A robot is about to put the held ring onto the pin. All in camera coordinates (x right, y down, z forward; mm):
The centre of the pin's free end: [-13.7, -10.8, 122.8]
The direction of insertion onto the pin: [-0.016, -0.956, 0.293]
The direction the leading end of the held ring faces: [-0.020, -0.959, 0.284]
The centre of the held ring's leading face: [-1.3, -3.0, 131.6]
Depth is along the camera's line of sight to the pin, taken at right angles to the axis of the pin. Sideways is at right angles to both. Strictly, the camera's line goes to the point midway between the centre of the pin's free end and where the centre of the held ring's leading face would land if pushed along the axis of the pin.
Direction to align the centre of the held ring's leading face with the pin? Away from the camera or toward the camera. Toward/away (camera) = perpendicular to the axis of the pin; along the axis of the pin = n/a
Toward
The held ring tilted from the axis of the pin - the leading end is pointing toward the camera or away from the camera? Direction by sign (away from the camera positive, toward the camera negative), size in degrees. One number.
-1
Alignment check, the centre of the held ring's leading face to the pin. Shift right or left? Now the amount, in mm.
Left, 12.8 mm
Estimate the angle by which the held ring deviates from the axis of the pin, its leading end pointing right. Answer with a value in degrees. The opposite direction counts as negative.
0
